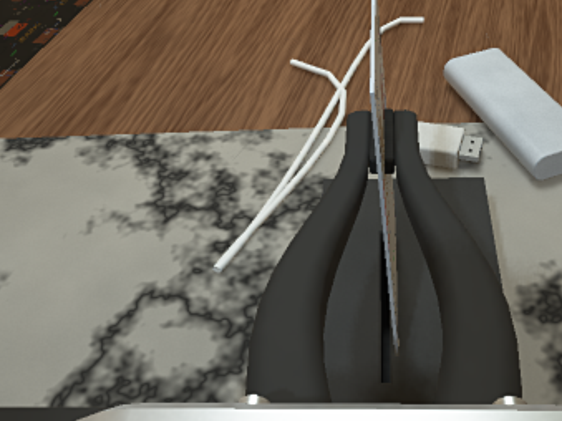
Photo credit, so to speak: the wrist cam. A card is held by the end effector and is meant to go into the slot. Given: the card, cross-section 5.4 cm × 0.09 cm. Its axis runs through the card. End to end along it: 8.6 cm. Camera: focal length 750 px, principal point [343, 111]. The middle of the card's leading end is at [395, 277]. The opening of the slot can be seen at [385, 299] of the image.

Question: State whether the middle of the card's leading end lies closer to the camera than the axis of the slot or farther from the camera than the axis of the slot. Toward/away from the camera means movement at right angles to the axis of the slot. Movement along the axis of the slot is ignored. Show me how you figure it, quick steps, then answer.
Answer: Bottom at [395, 277], slot at [385, 299]
Gap along the axis ≈ 8.4 mm
Pushed straight in, it lands at [395, 296]
Its miss has a component of 2.6 px farther from the camera
Scale that way ≈ 2.66 px/mm
Offset = 2.6 / 2.66 = 1.0 mm
So: farther
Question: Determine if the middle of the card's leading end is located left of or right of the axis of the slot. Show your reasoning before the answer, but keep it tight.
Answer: Bottom at [395, 277], slot at [385, 299]
Gap along the axis ≈ 8.4 mm
Pushed straight in, it lands at [395, 296]
Its miss has a component of 10.4 px right
Scale that way ≈ 3.35 px/mm
Offset = 10.4 / 3.35 = 3.1 mm
So: right
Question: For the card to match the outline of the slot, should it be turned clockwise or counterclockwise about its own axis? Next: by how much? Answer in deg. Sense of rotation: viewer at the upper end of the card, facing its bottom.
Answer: 0 degrees
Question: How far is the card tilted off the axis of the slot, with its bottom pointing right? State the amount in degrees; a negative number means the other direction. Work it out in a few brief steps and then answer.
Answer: Bottom at [395, 277]
50 mm back along its center line: [383, 146]
If it were straight, that would be at [393, 145]
The difference has a component of 9.5 px left
At about 3.95 px/mm, that's 9.5 / 3.95 = 2.4 mm
Its upper end leans asin(2.4 / 50) = 3° that way, so its bottom points right
So: 3
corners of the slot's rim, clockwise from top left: [380, 231], [388, 231], [390, 382], [381, 381]
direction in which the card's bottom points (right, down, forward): [0.10, 0.80, 0.59]
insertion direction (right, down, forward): [0.05, 0.80, 0.59]
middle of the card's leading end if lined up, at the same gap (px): [384, 280]
